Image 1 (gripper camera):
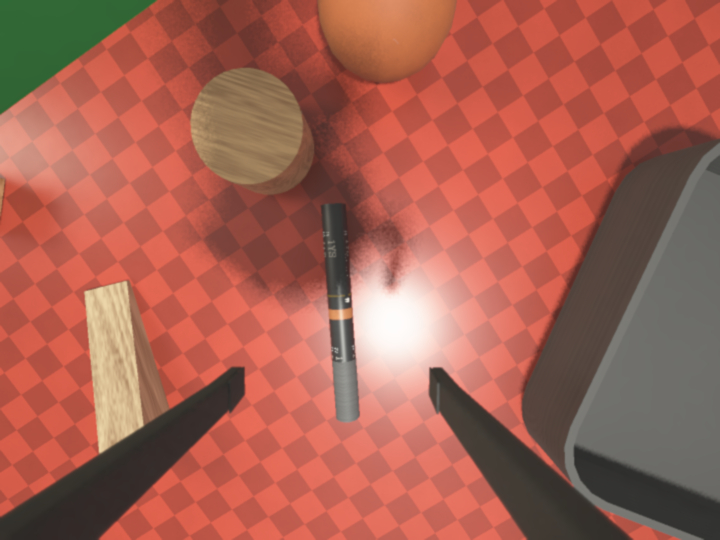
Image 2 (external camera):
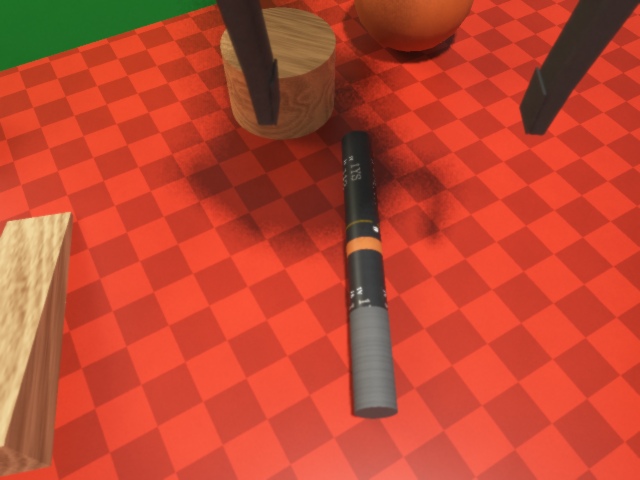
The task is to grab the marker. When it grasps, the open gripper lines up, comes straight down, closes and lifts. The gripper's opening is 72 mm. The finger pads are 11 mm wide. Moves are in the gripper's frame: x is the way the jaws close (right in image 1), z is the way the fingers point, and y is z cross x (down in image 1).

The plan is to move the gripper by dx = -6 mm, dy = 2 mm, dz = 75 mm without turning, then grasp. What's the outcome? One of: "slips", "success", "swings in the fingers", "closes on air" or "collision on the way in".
closes on air

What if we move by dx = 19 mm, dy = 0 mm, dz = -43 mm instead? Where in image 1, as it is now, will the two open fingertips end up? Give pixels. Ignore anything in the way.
(262, 447) and (533, 448)

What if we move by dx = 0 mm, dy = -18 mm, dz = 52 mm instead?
(277, 308) and (410, 309)

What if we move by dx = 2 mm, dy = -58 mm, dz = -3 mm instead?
(244, 230) and (439, 231)
